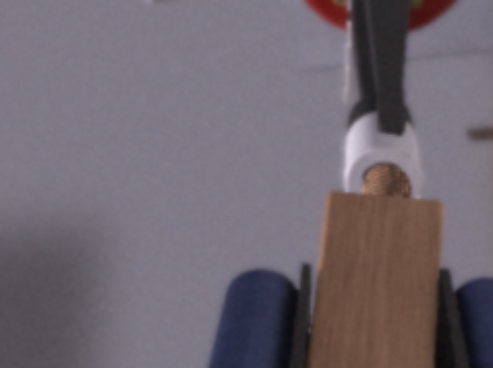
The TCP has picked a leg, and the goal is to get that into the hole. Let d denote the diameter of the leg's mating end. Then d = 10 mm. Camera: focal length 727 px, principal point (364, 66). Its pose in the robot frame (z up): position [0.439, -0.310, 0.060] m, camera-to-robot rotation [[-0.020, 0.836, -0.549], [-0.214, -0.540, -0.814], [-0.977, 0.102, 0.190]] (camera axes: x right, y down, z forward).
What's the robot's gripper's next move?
Swing the leg's rear end 5.1° right and 3.6° closer to the camera, pivoting on its tip. Move the leg 1 mm left and 7 mm farther from the camera. Then guide it straight in.
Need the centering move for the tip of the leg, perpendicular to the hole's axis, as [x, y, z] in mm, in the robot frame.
[4.1, -4.9, 1.2]
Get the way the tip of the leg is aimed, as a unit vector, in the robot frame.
[-0.82, -0.57, 0.06]
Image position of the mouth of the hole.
(384, 183)
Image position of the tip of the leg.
(387, 184)
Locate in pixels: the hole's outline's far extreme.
(385, 204)
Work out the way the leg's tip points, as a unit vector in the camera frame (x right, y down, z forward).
[0.08, -0.37, 0.93]
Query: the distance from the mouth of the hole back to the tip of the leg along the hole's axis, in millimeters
13 mm
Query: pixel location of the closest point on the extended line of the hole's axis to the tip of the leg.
(386, 213)
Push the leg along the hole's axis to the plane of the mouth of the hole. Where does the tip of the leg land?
(385, 156)
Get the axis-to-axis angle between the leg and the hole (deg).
6.3°
